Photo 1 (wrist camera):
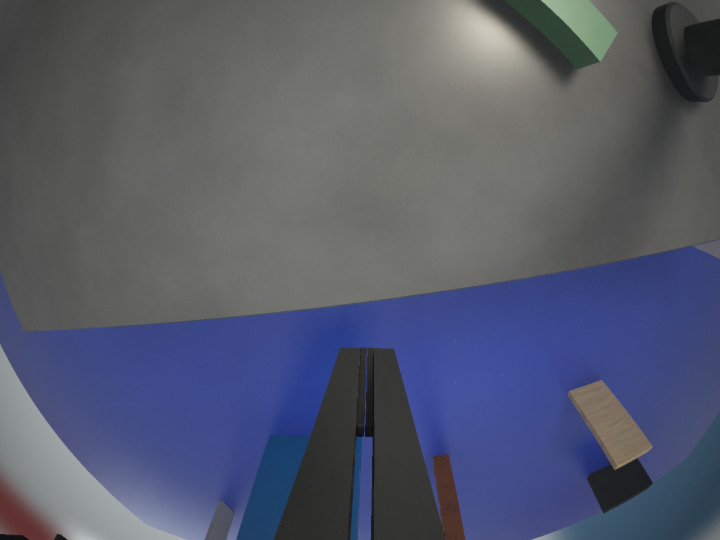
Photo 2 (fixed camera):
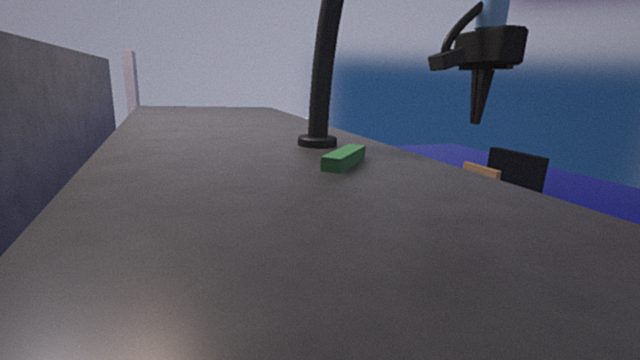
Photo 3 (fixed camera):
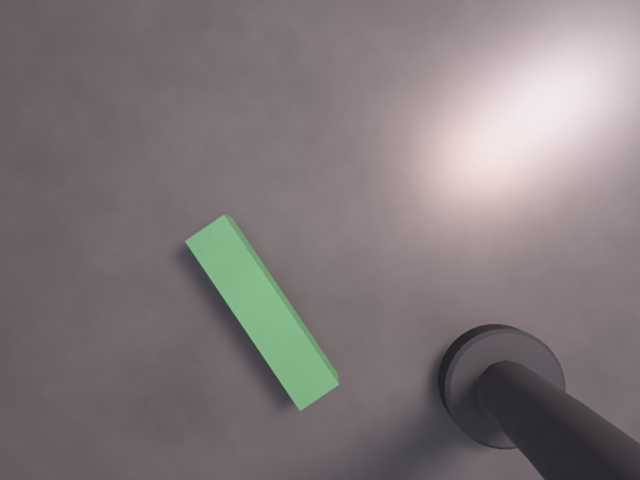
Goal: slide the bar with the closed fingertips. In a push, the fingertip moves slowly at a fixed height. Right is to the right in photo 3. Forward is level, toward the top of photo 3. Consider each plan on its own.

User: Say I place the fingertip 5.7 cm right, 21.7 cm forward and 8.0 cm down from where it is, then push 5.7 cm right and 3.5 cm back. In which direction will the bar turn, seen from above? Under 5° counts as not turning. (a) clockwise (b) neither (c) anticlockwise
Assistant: a

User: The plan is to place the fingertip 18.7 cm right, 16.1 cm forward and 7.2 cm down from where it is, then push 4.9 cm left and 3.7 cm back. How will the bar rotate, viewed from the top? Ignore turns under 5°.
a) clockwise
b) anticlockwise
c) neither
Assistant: a

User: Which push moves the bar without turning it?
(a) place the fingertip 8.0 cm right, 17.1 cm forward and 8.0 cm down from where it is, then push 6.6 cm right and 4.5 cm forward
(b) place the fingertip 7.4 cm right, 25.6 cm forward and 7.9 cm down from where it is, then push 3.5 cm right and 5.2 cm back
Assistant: (b)

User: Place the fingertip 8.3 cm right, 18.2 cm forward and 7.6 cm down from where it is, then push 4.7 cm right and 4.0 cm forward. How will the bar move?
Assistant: It slides, and turns clockwise by about 30° (seen from above).

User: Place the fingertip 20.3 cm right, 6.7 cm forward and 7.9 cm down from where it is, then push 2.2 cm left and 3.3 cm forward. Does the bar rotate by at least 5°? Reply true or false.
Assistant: false

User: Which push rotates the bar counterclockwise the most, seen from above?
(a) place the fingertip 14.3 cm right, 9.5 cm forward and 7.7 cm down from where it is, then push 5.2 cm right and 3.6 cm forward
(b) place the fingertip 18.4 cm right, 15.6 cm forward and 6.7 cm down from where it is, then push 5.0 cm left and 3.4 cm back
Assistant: (a)
